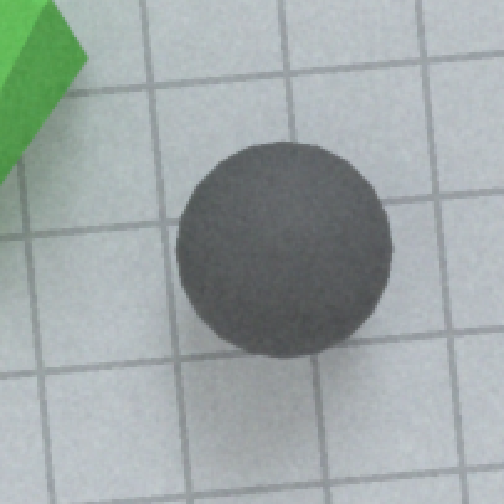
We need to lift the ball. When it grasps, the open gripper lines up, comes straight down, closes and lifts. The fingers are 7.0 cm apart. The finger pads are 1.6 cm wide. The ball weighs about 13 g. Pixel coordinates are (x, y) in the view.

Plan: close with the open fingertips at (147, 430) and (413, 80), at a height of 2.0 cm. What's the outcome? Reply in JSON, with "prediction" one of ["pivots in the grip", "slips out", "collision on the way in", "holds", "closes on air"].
{"prediction": "holds"}
